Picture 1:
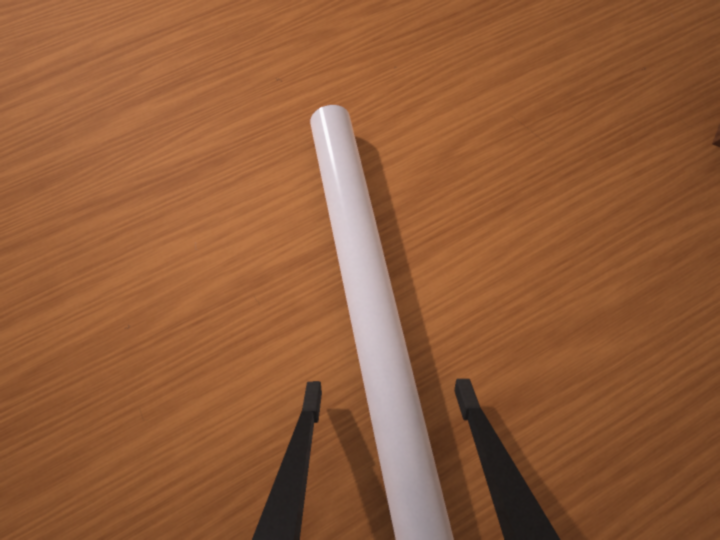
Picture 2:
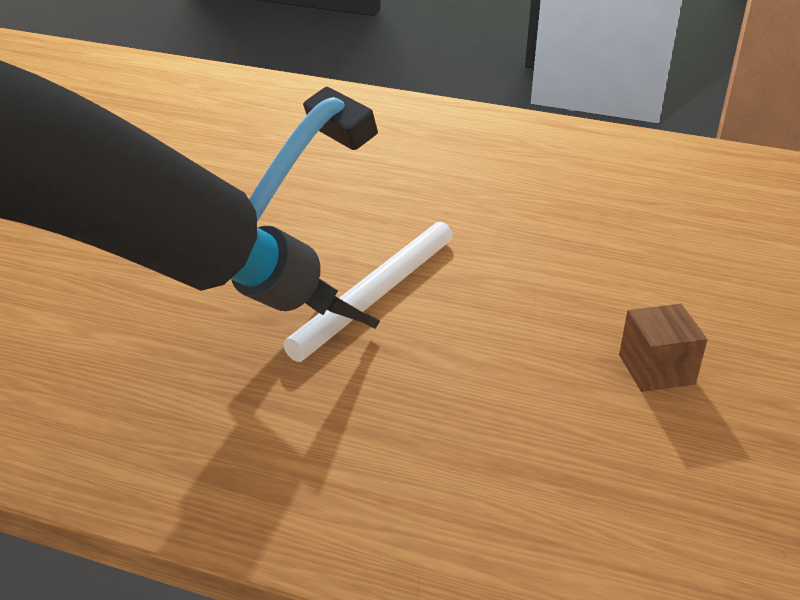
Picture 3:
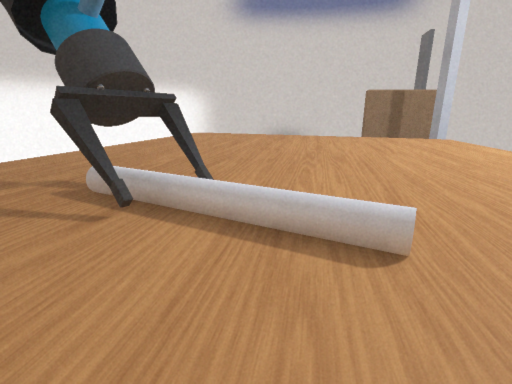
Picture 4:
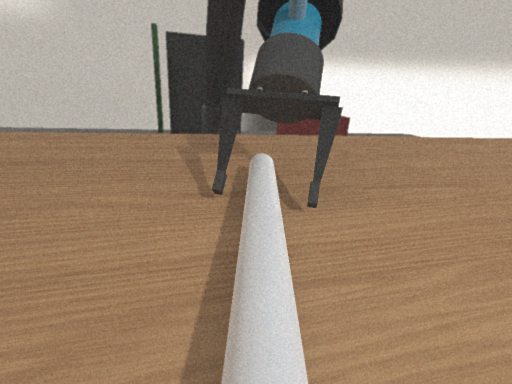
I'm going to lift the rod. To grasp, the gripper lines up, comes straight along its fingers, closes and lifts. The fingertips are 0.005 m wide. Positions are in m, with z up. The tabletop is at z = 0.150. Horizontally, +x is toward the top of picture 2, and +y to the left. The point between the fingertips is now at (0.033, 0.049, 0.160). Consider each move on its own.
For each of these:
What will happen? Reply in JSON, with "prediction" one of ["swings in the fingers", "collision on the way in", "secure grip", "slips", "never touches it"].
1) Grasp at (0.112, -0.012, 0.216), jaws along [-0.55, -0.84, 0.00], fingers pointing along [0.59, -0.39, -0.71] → {"prediction": "never touches it"}
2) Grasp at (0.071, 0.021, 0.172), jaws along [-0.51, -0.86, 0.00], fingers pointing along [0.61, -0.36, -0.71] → {"prediction": "slips"}
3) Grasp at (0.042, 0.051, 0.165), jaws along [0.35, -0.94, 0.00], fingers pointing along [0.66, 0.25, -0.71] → {"prediction": "collision on the way in"}
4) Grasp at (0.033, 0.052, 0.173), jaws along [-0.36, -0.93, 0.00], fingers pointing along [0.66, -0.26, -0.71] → {"prediction": "slips"}
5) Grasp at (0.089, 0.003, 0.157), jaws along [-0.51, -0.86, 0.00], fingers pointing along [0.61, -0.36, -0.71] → {"prediction": "secure grip"}
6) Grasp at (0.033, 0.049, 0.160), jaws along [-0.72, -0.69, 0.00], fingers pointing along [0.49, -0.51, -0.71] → {"prediction": "secure grip"}
